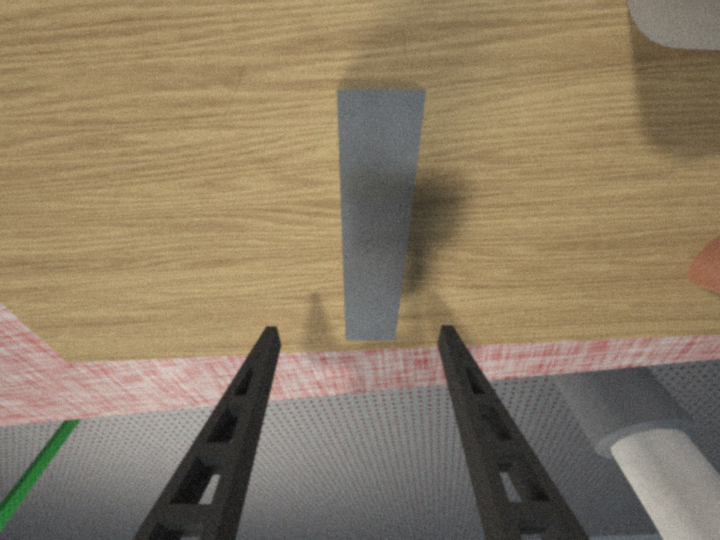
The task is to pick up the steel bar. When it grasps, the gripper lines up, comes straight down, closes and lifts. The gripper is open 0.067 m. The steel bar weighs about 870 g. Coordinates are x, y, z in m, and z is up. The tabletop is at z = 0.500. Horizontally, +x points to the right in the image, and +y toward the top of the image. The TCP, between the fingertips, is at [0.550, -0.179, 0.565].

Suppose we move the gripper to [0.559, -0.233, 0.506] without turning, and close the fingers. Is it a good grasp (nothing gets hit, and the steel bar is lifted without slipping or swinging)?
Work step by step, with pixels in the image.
Open fingertips: [324, 319] and [421, 318]
Their height above the table: 0.006 m
Way in: clear.
The fingers overlap it by 0.020 m from their tips.
Width at the pads: 0.031 m
Once gripped, the pads press on it head-on.
Weight: about 870 g
Center of mass: [373, 236], 0.068 m horizontally from the middle of where it's gripped
That's more twist than the pads can resist.
Answer: No.

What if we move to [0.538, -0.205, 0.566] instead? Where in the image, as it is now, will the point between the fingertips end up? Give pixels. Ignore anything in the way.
[333, 371]

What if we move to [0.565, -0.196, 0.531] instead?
[386, 305]
